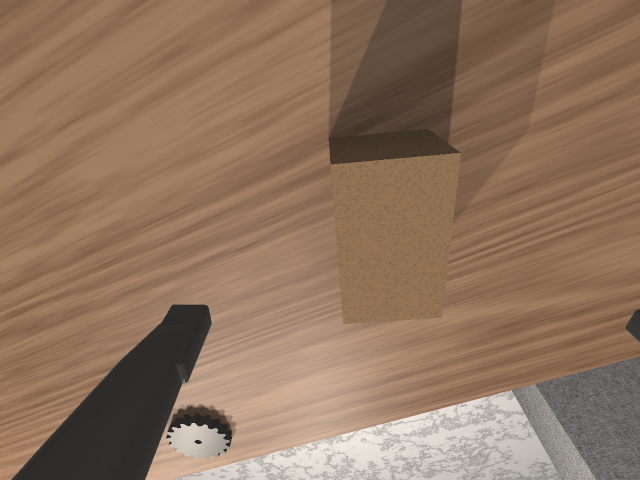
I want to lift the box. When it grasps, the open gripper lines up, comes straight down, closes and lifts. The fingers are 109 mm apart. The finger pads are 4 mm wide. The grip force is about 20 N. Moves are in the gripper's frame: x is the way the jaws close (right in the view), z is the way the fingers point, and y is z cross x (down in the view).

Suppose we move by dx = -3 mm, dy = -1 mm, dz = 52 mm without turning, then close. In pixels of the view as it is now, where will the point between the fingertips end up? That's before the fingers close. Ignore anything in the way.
[379, 223]

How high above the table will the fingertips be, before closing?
37 mm

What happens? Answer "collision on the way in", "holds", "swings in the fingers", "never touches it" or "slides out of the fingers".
holds
